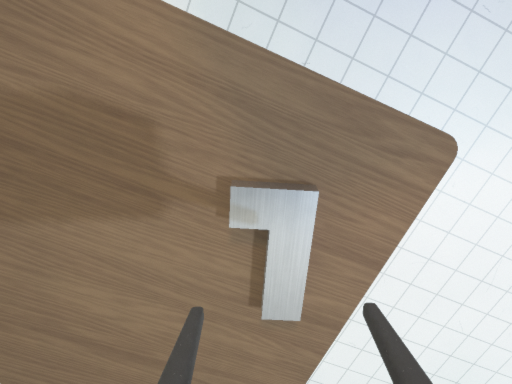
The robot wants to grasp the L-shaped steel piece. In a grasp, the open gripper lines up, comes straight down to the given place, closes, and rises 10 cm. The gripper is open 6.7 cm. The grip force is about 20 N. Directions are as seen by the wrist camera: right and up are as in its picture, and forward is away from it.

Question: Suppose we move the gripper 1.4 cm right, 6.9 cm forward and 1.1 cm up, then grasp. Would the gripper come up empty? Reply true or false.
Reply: false

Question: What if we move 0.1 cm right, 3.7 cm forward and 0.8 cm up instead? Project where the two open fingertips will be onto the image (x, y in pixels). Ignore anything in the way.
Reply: [217, 271] and [341, 268]

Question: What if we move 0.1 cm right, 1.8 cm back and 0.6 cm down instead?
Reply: [197, 348] and [380, 344]
